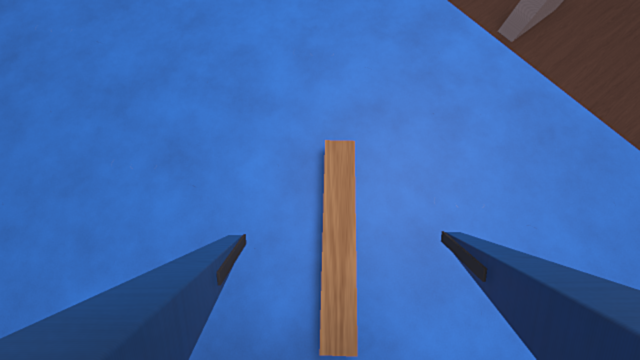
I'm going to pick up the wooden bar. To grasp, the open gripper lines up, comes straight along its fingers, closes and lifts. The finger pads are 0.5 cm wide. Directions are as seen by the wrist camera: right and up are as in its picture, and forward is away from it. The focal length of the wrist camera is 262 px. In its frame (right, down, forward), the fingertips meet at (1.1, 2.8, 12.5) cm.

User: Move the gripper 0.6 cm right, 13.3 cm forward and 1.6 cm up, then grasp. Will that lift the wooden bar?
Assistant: Yes

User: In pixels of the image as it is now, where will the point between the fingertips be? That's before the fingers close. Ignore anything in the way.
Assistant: (337, 192)
